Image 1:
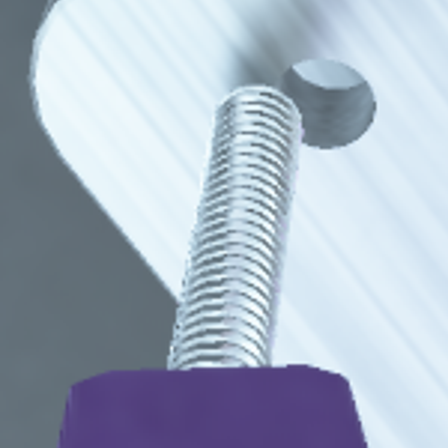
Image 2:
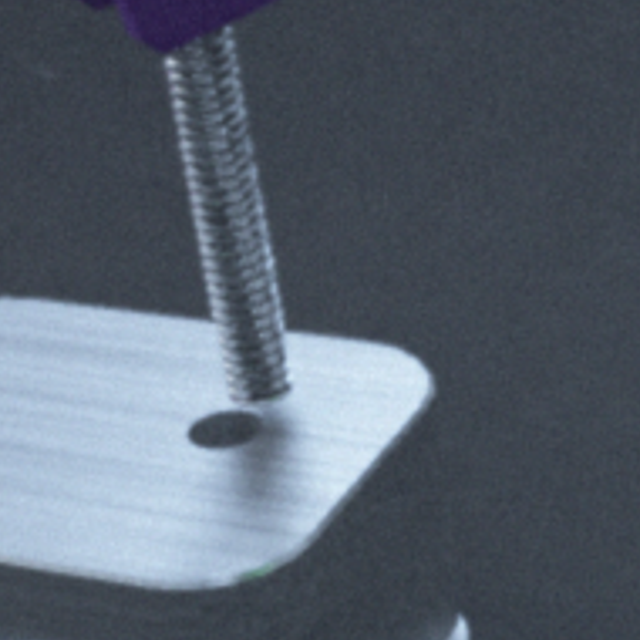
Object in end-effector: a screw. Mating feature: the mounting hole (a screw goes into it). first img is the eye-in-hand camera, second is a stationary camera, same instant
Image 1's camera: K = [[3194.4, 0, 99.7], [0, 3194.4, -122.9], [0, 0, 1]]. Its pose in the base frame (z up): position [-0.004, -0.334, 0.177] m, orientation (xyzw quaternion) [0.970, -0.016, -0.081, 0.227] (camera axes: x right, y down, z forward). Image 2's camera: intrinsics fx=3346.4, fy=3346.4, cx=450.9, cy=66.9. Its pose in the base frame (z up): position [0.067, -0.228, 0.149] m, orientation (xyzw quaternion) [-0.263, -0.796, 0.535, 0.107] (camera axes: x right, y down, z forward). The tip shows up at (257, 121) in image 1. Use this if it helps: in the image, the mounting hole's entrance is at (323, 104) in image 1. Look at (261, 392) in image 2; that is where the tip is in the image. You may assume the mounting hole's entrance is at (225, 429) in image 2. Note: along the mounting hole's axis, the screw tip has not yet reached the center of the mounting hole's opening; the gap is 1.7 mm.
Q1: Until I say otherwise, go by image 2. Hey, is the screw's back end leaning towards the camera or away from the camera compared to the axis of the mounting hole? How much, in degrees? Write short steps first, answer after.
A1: If it were straight, the screw would be seen about 61° from end-on
It's seen about 60° from end-on
Its back end leans 61 - 60 = 1° towards the camera, so its tip points away from the camera
=> towards, 1°
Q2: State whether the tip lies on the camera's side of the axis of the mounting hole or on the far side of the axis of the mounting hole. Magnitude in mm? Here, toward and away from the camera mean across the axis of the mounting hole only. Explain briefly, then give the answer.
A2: Image 2: tip at (261, 392), mounting hole at (225, 429)
Image 1: tip at (257, 121), mounting hole at (323, 104)
Let g be the gap along the axis, d the offset away from image 2's camera, and s the offset to the right in image 2
s ≈ 3.0 mm
In image 2 it looks 2.2 mm out along the axis: 0.87 g + 0.49 d = 2.2
In image 1 it looks 1.6 mm out along the axis: 0.51 g + 0.83 d - 0.21 s = 1.6
Solving: g = 1.6 mm, d = 1.7 mm
=> far side, 1.7 mm
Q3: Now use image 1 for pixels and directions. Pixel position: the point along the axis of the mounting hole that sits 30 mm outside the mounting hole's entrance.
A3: (265, 437)
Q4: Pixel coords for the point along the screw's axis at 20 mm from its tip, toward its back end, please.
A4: (224, 334)
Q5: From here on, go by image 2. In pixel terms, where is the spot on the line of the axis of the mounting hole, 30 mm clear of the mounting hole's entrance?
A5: (164, 52)
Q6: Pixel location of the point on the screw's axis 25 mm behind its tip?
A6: (204, 83)
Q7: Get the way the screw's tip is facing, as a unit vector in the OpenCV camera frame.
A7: [0.13, 0.90, 0.42]
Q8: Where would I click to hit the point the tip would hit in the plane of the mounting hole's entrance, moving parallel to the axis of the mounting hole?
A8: (264, 411)
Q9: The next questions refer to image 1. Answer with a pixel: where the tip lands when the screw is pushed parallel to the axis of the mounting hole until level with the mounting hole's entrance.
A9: (261, 106)
